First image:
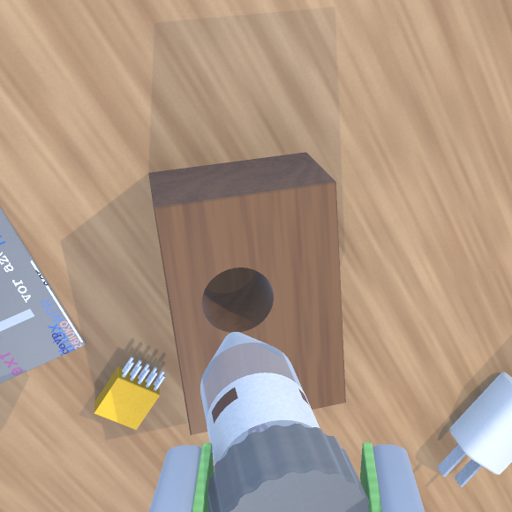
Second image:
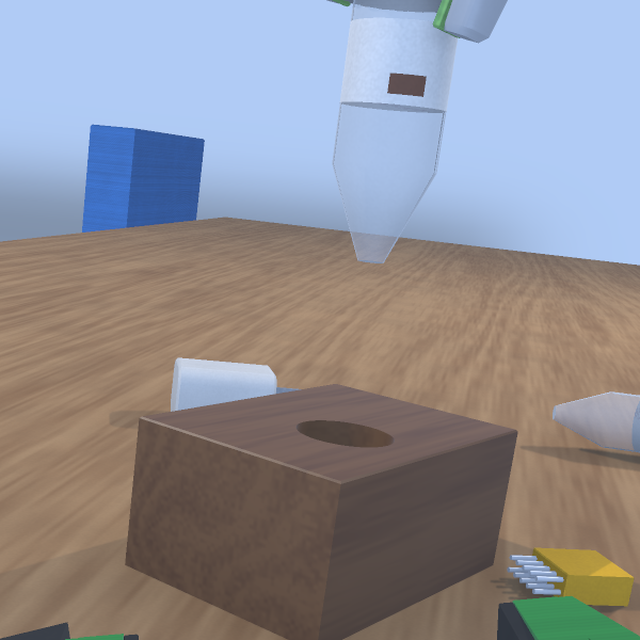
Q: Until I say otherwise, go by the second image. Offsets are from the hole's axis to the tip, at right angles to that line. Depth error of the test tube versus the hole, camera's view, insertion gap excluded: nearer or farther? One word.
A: nearer
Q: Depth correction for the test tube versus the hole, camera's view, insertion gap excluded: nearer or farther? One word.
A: farther
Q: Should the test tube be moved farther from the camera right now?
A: Yes
